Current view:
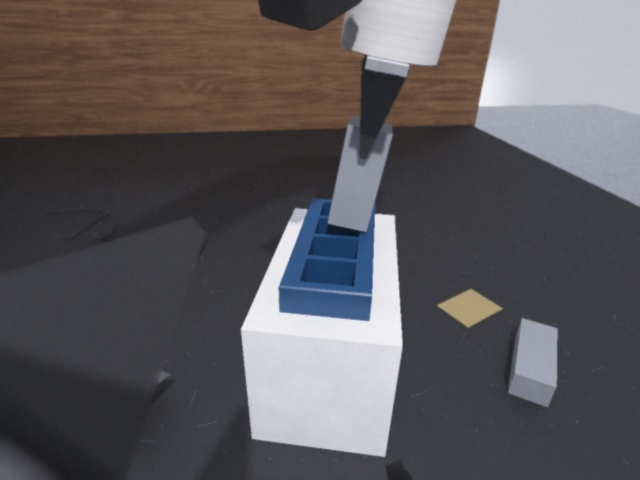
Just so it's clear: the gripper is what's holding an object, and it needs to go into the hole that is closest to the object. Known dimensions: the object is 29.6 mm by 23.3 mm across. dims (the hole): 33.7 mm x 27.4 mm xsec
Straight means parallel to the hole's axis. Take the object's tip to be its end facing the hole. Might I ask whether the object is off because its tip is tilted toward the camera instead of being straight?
No
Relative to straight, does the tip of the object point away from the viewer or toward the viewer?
away
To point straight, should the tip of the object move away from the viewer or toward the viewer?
toward
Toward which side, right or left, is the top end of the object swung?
right
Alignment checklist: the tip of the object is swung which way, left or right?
left
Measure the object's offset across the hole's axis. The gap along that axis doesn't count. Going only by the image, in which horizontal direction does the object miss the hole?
Rightward
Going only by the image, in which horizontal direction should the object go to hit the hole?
Leftward
